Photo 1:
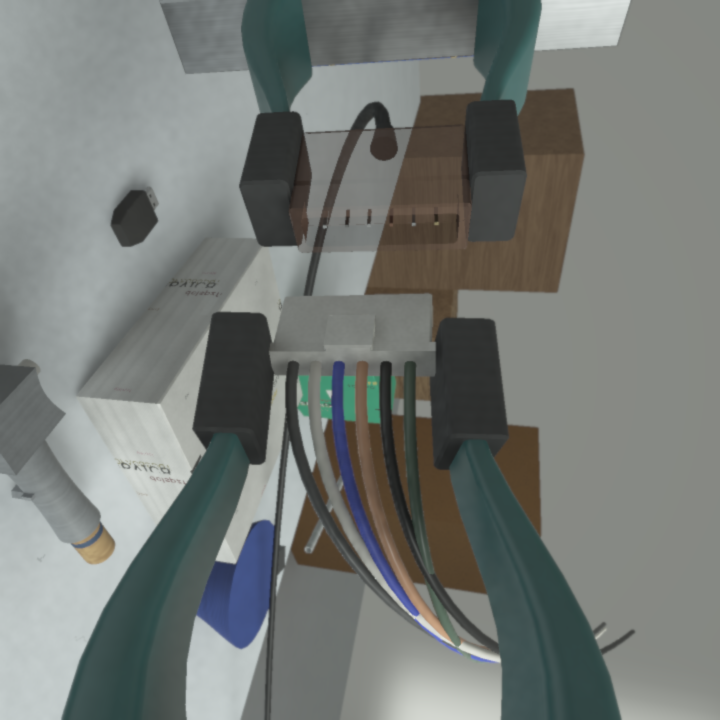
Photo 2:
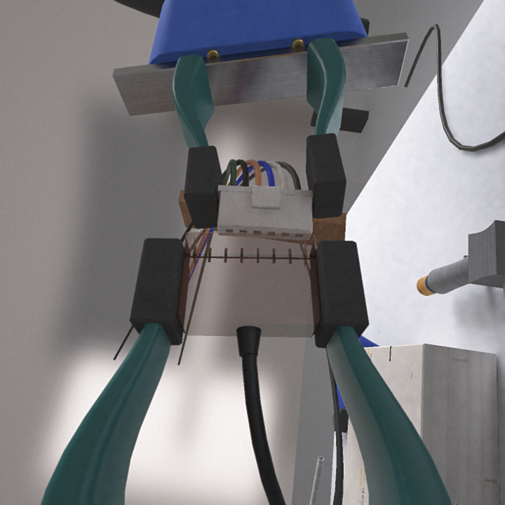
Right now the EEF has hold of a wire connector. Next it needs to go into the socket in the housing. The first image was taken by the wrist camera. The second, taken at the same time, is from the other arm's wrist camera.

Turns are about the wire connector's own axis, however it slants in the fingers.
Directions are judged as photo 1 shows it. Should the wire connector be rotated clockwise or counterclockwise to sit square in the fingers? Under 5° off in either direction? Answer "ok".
Clockwise
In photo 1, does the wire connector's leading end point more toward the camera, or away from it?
Away
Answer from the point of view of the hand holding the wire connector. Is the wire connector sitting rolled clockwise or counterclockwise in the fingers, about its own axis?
Counterclockwise
